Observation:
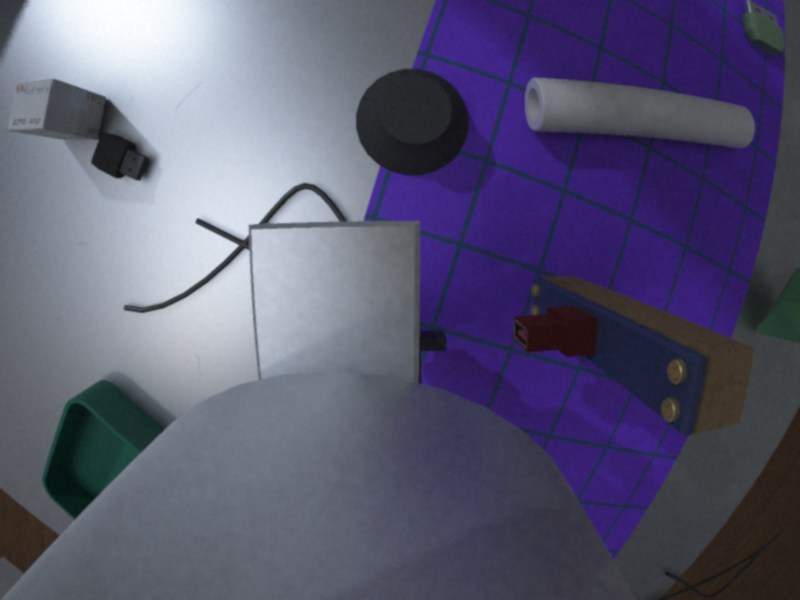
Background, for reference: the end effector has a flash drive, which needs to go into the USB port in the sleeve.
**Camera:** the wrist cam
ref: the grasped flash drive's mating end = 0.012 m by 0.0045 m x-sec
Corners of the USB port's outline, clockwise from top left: x=515, y=321, x=526, y=331, x=525, y=346, x=514, y=335
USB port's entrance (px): x=520, y=333
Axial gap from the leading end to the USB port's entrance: 2.2 cm
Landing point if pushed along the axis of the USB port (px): x=503, y=336

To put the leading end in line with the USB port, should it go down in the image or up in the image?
Up

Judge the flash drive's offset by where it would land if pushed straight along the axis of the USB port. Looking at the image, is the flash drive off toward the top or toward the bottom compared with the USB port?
It's off toward the bottom of the image.
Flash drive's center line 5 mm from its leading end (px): x=431, y=340

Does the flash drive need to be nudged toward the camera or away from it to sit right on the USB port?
Toward it

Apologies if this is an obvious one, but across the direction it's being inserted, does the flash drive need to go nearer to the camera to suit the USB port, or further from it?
nearer

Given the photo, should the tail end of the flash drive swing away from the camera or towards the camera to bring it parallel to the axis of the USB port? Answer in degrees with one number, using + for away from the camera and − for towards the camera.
0
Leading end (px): x=445, y=340

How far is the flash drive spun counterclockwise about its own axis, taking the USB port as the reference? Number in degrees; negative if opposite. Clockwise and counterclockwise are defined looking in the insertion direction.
1

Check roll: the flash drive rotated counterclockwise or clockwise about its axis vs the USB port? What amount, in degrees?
Counterclockwise, 1°
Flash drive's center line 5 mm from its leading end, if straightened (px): x=431, y=341
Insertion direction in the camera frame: [1.00, -0.05, 0.01]
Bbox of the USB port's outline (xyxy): [514, 321, 526, 346]

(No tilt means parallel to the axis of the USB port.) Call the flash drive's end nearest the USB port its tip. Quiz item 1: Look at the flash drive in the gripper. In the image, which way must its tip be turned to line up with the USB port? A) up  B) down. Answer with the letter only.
A

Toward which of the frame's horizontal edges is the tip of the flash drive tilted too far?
Toward the bottom edge

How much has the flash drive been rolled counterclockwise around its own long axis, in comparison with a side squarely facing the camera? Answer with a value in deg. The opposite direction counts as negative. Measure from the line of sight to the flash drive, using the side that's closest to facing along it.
-16
